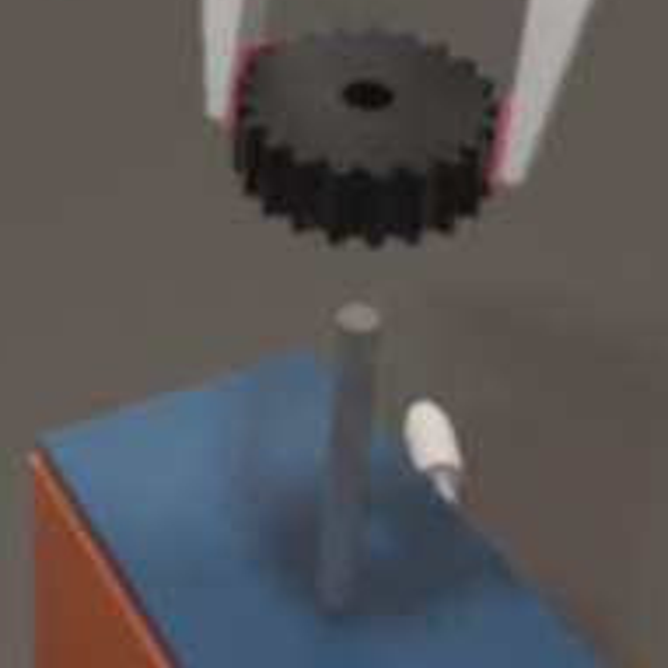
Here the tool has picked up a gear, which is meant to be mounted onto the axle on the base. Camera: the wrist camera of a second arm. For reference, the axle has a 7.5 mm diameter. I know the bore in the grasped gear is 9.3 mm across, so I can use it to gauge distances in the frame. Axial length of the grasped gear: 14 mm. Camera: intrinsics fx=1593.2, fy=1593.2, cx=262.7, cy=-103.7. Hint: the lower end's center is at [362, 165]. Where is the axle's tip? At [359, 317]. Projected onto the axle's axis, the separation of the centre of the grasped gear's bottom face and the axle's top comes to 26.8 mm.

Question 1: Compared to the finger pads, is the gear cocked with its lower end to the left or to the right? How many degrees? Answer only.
left, 1°
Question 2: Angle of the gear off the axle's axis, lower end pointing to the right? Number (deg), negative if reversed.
0
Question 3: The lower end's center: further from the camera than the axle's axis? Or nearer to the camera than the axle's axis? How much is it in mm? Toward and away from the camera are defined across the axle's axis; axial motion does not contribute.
further, 6.2 mm
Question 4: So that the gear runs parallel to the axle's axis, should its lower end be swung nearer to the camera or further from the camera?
nearer
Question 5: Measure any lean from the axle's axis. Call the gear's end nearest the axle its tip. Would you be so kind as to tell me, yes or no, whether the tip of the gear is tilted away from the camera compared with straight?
Yes
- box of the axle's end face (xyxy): [337, 304, 380, 330]
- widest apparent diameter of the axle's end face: 43 px
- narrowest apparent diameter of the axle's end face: 26 px
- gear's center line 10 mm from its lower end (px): [366, 116]
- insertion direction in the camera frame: [-0.04, 0.93, 0.37]
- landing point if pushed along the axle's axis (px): [352, 295]
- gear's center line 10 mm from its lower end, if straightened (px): [366, 114]
